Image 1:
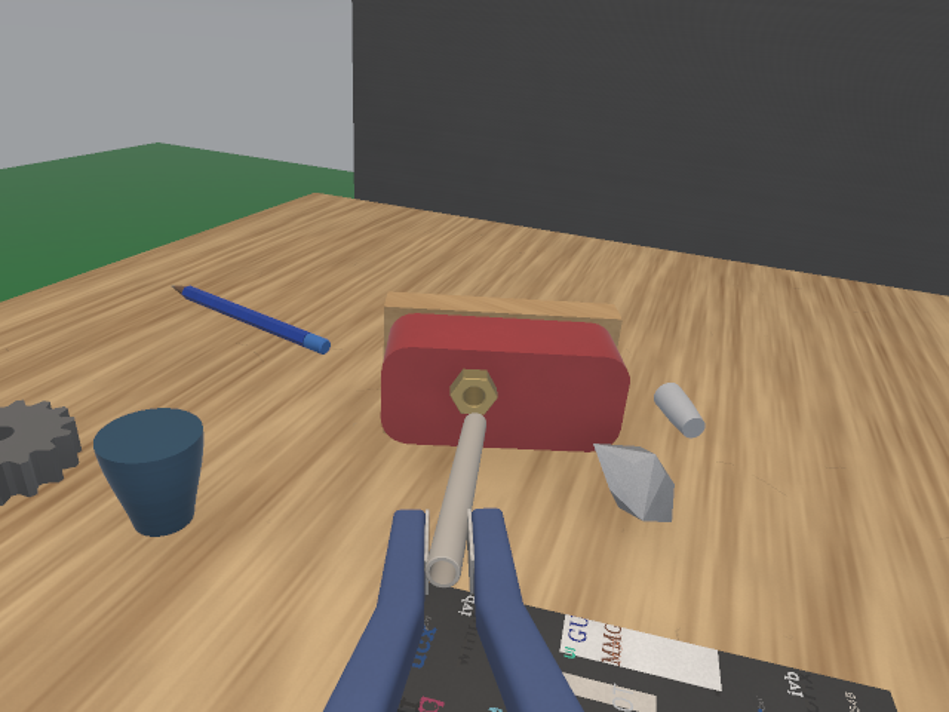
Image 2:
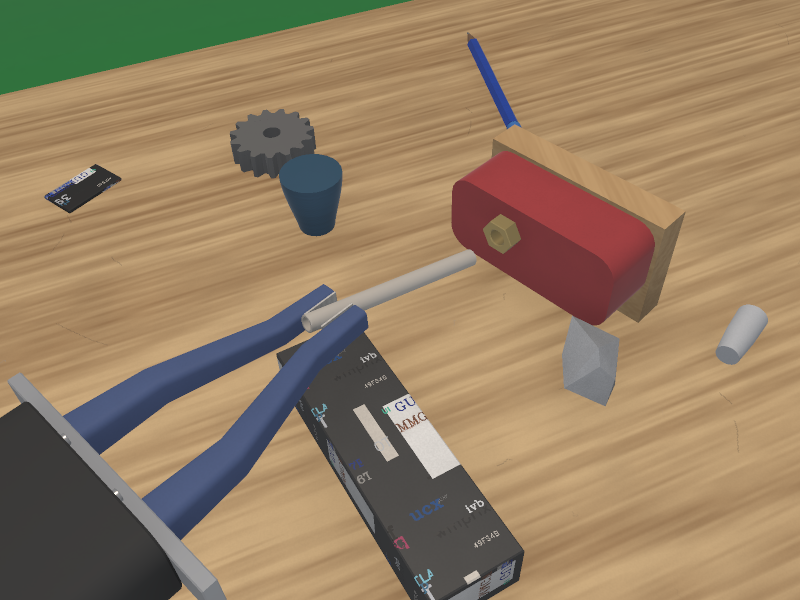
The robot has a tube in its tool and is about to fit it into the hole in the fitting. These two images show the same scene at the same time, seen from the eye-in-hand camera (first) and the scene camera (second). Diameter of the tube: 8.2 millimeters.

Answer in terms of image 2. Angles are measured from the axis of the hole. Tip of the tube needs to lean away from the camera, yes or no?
No
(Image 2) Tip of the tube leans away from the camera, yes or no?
Yes
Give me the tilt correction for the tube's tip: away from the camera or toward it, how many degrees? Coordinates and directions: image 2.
Toward the camera, 6°
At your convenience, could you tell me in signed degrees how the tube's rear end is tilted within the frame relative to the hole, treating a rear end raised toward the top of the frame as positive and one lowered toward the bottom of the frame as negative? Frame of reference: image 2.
+12°
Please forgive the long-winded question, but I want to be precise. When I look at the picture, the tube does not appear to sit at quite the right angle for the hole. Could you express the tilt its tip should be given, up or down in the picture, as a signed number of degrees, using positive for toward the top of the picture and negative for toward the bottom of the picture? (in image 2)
+12°
